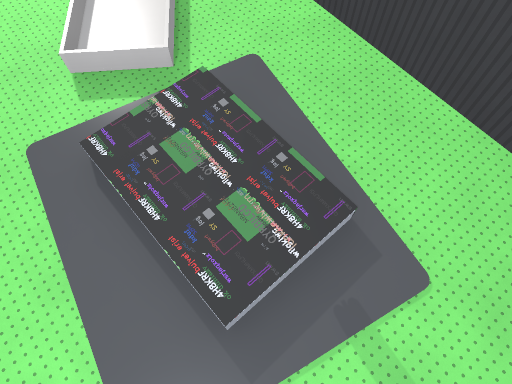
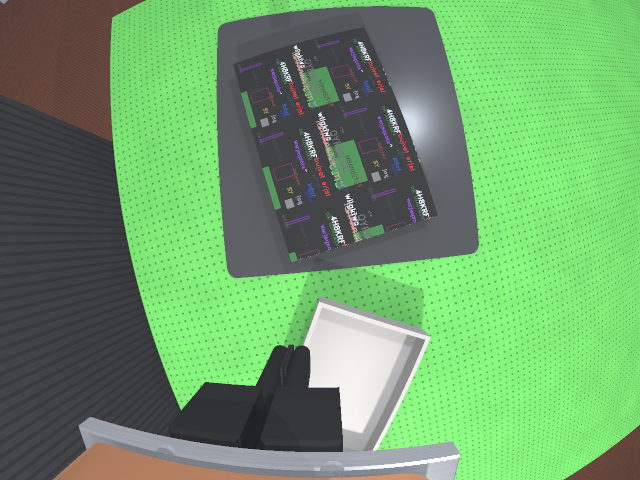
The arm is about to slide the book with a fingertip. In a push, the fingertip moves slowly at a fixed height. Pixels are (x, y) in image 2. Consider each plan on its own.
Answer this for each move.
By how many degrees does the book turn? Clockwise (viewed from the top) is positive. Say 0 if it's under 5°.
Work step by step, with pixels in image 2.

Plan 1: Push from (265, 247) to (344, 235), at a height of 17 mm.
Center of mass: (330, 134)
Looking along the push, its line passes 95 mm right of the center of mass.
Pushing on the right turns it counterclockwise.
Answer: -22

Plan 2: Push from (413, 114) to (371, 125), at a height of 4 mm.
Center of mass: (330, 134)
The line of the push goes through the center of mass.
That leaves almost no lever to turn it.
Answer: 0

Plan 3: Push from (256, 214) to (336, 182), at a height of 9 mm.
Center of mass: (330, 134)
Looking along the push, its line passes 44 mm right of the center of mass.
Pushing on the right turns it counterclockwise.
Answer: -23
